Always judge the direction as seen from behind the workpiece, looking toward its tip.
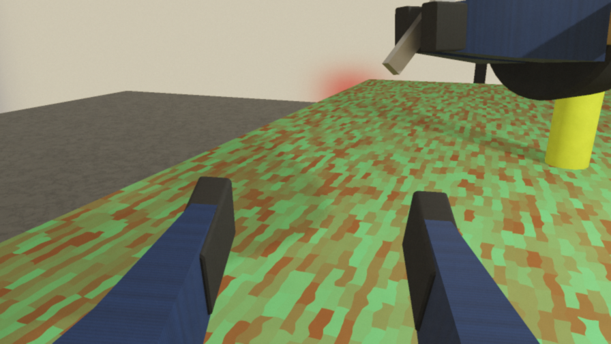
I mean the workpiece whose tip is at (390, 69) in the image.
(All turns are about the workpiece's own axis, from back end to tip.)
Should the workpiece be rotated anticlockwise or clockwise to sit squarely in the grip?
Anticlockwise
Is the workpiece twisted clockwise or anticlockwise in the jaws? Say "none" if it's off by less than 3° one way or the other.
Clockwise
